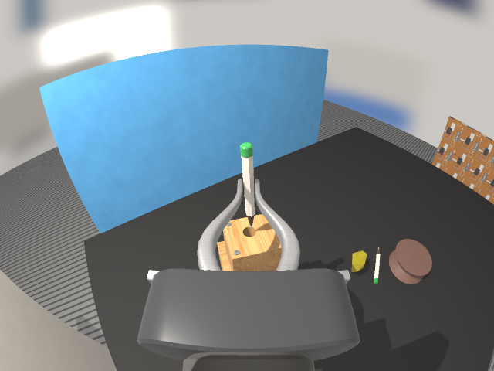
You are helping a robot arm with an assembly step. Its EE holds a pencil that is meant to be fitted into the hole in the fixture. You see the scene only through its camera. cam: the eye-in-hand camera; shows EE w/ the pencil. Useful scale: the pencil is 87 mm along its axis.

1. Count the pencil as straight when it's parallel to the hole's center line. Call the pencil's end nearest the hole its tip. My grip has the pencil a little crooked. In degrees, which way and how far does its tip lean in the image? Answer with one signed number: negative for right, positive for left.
-3°
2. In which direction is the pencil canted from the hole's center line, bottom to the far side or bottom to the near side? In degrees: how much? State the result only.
far side, 1 degree
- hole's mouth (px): (249, 231)
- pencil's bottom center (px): (251, 227)
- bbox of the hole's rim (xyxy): [242, 226, 256, 236]
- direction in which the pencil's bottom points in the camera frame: [0.05, 0.79, 0.61]
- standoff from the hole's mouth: 5.4 mm
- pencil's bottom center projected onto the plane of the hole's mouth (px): (251, 231)
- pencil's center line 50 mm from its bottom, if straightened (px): (251, 185)
